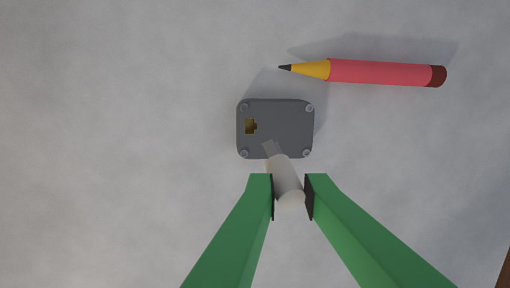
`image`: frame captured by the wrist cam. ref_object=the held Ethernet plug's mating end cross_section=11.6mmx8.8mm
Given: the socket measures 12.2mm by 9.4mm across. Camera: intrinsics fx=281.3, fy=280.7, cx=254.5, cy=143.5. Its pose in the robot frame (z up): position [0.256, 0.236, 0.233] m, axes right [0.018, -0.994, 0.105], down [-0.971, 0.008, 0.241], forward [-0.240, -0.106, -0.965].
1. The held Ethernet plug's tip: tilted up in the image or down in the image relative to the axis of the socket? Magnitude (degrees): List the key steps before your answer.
Tip at (269, 148)
30 mm back along its center line: (285, 184)
If it were straight, that would be at (279, 164)
The difference has a component of 21.8 px down in the image
At about 1.96 px/mm, that's 21.8 / 1.96 = 11.1 mm
Its tail end leans asin(11.1 / 30) = 22° that way, so its tip points up in the image
Answer: 22° up
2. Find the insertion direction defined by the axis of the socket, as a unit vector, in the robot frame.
[0.00, 0.00, -1.00]
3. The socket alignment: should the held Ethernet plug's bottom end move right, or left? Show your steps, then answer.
Tip at (269, 148), socket at (249, 126)
Gap along the axis ≈ 61.7 mm
Pushed straight in, it lands at (257, 128)
Its miss has a component of 8.1 px right
Scale that way ≈ 1.27 px/mm
Offset = 8.1 / 1.27 = 6.4 mm
Answer: left
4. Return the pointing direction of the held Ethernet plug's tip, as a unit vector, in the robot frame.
[0.37, 0.12, -0.92]
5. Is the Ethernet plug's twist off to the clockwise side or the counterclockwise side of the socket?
counterclockwise
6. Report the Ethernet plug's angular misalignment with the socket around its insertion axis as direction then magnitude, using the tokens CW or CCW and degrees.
CCW 27
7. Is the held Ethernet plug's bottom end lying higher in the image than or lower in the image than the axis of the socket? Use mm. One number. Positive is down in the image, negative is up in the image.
+1.6
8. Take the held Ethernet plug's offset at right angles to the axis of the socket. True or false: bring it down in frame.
False
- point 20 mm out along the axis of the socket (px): (252, 131)
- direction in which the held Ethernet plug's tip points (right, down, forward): [-0.21, -0.58, 0.79]
